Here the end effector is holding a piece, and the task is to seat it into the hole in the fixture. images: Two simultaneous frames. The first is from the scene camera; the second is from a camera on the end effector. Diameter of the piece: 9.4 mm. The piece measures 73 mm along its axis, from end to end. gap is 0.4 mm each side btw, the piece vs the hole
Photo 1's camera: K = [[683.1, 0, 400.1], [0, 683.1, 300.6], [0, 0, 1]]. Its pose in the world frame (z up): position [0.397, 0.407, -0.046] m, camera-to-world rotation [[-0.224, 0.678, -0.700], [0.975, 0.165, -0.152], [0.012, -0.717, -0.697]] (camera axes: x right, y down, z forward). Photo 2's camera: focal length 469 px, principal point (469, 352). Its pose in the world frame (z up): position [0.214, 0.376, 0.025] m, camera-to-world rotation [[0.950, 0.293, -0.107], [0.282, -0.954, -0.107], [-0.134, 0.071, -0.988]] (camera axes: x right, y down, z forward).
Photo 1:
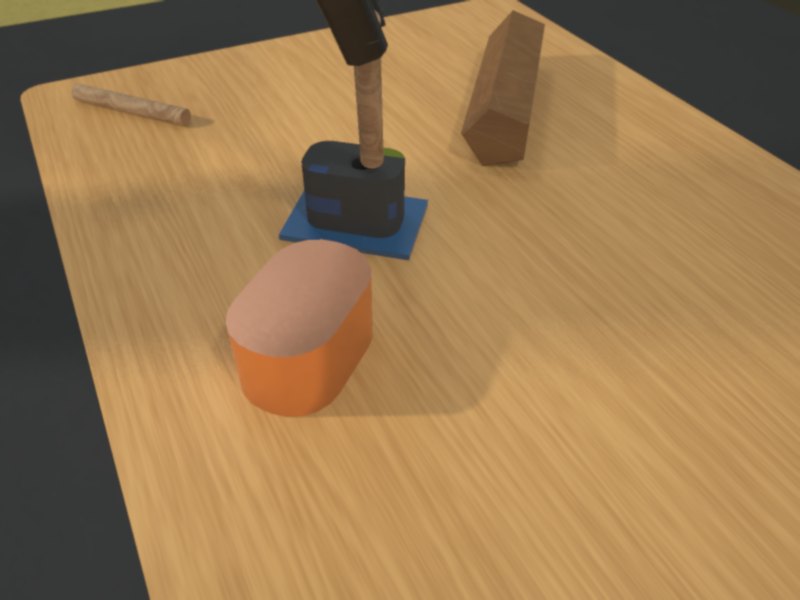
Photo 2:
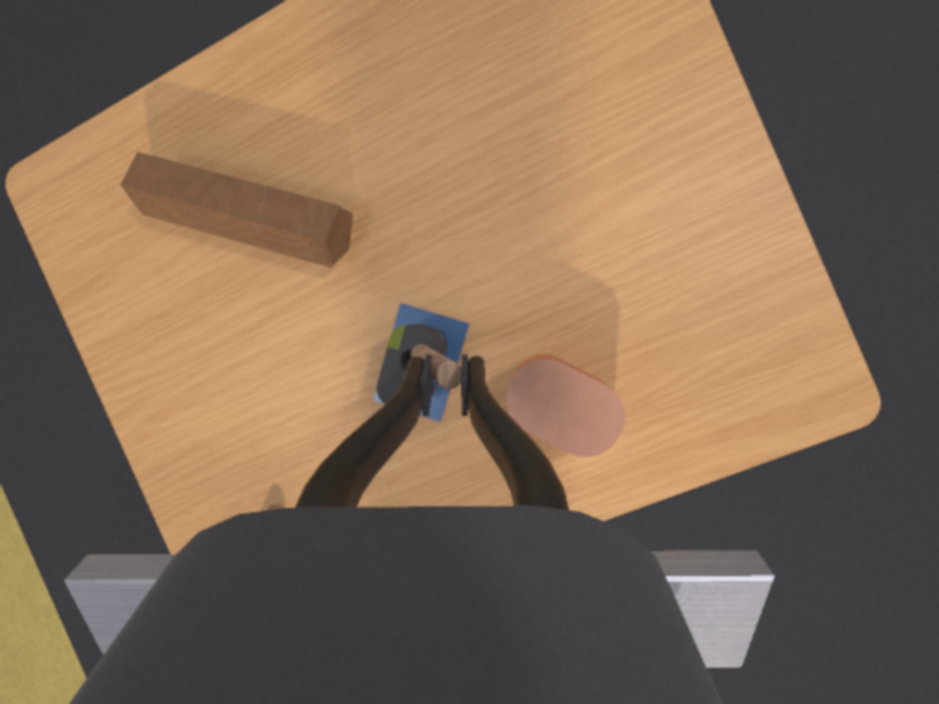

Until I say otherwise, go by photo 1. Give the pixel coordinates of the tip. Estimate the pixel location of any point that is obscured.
(372, 159)
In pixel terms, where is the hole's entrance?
(362, 161)
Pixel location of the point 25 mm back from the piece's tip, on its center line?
(370, 119)
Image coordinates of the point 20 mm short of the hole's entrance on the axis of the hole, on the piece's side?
(361, 118)
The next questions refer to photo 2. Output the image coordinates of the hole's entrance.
(409, 360)
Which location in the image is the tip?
(420, 354)
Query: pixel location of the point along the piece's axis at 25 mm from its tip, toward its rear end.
(428, 359)
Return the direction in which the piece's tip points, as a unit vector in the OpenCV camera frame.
[-0.24, -0.10, 0.97]
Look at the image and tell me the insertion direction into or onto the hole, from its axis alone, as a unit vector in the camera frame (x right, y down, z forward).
[0.13, -0.07, 0.99]
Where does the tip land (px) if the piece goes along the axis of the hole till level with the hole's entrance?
(423, 353)
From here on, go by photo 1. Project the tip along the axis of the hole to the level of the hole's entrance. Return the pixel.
(372, 171)
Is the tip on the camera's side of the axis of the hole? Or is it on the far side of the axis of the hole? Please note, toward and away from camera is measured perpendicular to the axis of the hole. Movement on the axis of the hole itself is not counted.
Camera's side
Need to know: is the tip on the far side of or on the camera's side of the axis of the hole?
Camera's side
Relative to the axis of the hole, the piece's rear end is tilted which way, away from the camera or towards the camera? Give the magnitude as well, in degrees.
21° towards
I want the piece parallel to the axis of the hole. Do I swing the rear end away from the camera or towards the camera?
Away
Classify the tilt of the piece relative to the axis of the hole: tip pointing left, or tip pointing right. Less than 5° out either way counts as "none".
none
